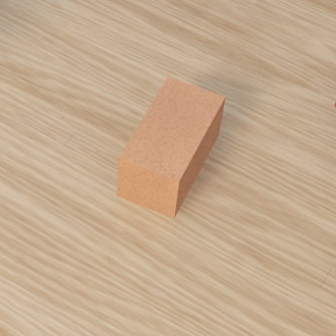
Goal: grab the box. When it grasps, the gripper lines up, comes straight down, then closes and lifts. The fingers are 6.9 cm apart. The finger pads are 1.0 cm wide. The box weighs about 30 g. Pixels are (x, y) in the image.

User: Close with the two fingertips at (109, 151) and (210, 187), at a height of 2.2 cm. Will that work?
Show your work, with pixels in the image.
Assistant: Way in: clear.
The fingers overlap it by 1.7 cm from their tips.
Width at the pads: 4.0 cm
Once gripped, the pads press on it head-on.
Weight: about 30 g
Center of mass: (171, 146), 2.4 cm horizontally from the middle of where it's gripped
The pads can hold that.
Answer: Yes
